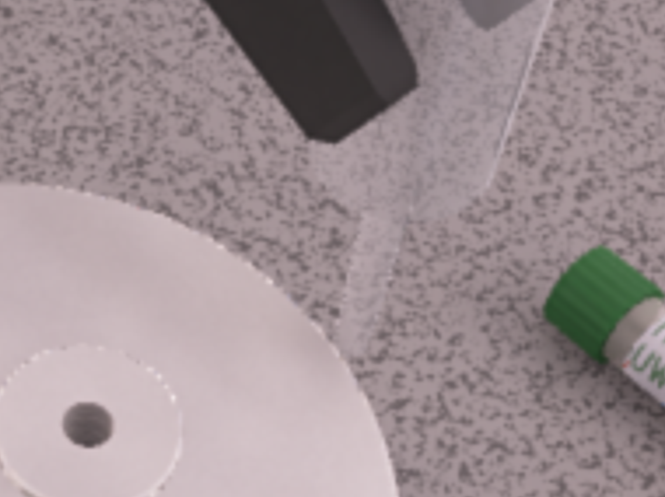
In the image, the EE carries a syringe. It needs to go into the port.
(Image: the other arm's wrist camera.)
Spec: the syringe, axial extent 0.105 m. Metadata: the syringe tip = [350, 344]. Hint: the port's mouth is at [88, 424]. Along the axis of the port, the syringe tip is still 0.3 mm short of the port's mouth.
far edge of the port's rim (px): [95, 403]
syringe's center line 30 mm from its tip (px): [419, 89]
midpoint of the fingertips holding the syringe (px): [454, 58]
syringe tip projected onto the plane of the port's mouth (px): [350, 345]
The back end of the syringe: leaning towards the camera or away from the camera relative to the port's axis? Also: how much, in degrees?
away, 3°
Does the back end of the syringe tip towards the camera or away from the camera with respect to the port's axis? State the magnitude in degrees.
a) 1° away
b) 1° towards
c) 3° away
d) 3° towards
c
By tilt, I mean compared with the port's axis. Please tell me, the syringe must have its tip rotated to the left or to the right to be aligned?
To the left.
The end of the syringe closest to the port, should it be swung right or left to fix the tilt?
It should be swung left.
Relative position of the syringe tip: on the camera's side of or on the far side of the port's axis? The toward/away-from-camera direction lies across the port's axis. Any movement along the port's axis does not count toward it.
far side
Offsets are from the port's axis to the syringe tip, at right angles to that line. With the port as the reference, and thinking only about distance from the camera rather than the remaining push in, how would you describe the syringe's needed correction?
Closer to the camera
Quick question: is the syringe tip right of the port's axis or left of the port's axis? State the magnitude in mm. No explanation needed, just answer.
right, 21.8 mm
